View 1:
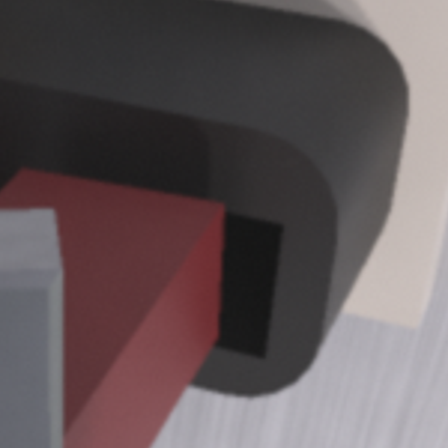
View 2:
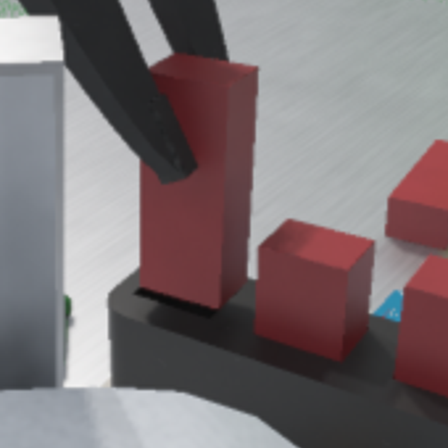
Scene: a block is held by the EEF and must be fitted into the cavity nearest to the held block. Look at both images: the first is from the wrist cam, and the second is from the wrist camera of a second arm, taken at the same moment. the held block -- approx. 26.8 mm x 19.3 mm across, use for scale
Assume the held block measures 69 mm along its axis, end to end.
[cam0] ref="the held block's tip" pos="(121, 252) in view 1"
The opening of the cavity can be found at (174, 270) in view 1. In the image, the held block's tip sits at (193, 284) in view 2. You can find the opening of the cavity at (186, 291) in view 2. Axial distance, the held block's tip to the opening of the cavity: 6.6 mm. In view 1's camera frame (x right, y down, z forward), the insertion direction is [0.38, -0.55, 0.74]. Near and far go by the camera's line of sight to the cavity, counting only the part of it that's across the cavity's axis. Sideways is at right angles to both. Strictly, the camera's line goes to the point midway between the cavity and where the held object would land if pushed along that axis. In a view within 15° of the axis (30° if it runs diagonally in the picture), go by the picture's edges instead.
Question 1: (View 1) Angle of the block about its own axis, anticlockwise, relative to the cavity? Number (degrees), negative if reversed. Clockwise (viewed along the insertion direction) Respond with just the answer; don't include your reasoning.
3
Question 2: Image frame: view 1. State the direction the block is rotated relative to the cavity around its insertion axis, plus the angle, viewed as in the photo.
counterclockwise, 3°
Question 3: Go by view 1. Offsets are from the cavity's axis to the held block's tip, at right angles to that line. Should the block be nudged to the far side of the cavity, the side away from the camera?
Yes
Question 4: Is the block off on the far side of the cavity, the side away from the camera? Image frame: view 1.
No
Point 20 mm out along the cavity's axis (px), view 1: (120, 343)
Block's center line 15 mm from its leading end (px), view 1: (77, 311)
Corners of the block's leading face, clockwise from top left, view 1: (23, 167), (224, 202), (218, 336), (29, 297)
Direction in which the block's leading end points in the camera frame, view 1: [0.39, -0.59, 0.71]
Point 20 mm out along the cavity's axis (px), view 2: (186, 235)
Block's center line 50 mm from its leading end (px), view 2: (198, 131)
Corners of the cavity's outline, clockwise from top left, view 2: (131, 293), (165, 265), (241, 288), (209, 319)
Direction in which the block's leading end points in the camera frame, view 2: [0.02, 0.90, 0.43]
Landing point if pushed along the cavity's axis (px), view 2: (193, 302)
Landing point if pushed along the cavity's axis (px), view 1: (139, 230)
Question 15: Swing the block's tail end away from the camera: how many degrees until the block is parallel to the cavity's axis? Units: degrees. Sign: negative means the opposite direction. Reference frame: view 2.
-2
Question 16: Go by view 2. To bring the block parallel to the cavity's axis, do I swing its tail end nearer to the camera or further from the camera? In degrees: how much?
Nearer, 2 degrees
